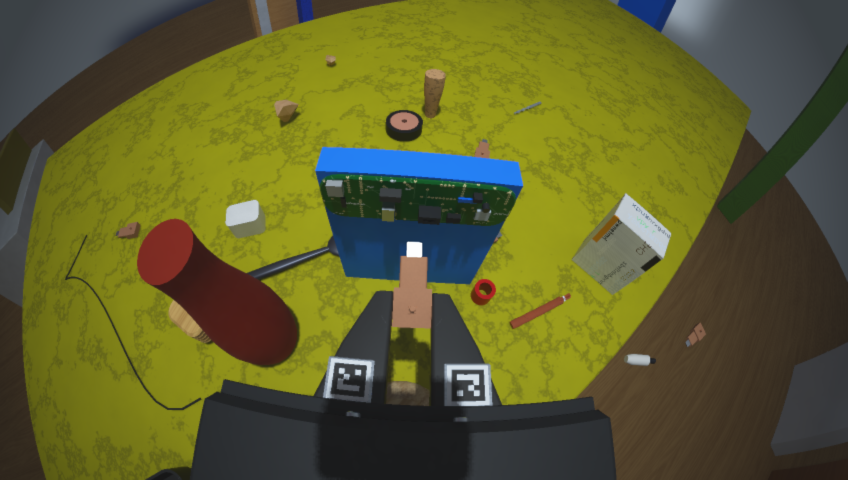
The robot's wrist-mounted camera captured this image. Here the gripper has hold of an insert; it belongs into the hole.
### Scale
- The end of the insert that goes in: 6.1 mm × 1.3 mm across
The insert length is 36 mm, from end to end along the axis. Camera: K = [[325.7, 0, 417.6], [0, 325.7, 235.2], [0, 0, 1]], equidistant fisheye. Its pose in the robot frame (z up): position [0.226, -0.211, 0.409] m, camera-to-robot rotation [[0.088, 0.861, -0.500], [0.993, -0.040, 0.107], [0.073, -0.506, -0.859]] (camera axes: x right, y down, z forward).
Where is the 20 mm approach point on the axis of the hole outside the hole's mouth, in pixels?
(428, 254)

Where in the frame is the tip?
(414, 242)

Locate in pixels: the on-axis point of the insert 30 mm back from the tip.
(411, 312)

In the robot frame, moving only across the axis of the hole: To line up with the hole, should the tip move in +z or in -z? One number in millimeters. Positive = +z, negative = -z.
-19.6

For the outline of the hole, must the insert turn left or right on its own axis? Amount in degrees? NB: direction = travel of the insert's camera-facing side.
Can't tell exactly from this view: somewhere between 17° left and 17° right. I'd look again from closer, or from another side.

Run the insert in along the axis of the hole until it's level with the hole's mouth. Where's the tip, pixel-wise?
(416, 197)

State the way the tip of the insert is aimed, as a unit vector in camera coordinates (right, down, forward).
[0.04, -0.96, 0.28]

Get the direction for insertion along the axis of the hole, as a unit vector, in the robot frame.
[-0.99, 0.12, 0.00]

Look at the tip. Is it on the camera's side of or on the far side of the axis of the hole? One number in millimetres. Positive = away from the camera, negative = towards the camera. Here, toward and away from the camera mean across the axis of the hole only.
-20.1

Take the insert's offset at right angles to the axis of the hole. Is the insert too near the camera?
Yes

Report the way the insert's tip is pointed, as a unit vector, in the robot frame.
[-0.96, 0.10, 0.25]

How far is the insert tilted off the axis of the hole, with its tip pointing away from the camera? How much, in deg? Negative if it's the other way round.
-15

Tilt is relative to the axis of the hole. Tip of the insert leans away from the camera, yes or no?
No

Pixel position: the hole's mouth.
(429, 221)

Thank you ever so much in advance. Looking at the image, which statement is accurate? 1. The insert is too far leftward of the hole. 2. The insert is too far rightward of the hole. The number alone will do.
1

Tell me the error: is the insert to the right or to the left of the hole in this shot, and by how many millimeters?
To the left, 6.6 millimeters

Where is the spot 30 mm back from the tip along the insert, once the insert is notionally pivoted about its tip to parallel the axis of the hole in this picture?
(411, 309)

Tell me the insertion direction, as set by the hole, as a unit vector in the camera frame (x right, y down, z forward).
[0.03, -0.86, 0.51]
